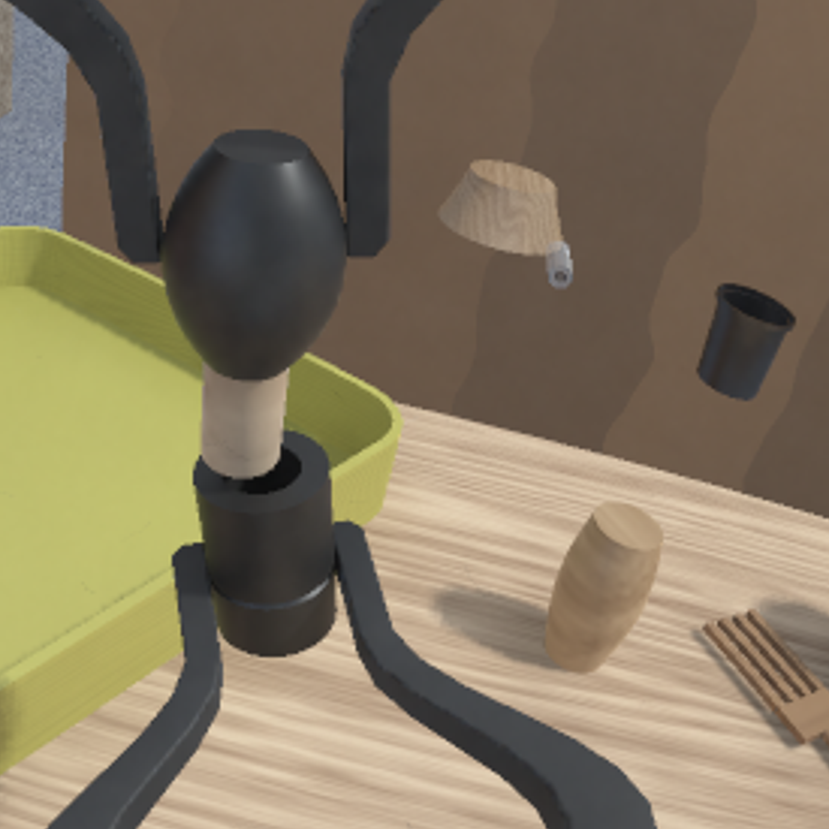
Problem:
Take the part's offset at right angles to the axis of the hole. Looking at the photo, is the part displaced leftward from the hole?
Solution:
Yes
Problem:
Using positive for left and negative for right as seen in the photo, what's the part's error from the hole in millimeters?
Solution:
+2.2 mm
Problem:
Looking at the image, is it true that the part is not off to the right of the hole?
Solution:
Yes
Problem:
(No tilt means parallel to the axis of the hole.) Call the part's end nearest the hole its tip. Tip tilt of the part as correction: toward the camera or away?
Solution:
As correction, the tip should be tilted 2° toward the camera.
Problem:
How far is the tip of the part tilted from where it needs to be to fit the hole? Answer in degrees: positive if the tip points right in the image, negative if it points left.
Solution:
-9°
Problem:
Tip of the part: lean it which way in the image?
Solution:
Right
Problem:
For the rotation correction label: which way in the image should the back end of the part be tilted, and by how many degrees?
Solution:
Left, 9°
